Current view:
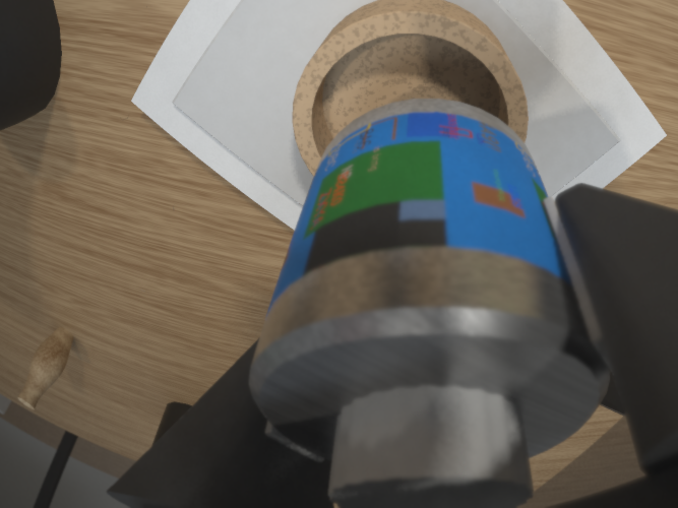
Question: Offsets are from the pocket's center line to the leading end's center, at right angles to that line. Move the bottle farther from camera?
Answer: No

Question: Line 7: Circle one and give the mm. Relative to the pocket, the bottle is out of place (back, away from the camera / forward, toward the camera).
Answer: Back, away from the camera, 6.1 mm

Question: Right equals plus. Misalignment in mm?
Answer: 4.6 mm
